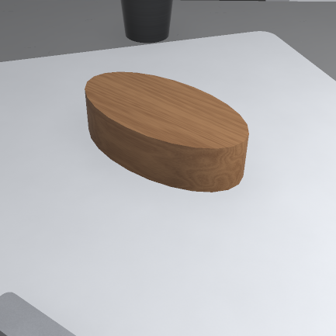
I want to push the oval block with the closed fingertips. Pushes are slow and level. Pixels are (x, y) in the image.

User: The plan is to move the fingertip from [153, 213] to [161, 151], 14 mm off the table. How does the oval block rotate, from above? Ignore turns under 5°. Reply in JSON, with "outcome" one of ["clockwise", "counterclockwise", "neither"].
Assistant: {"outcome": "neither"}
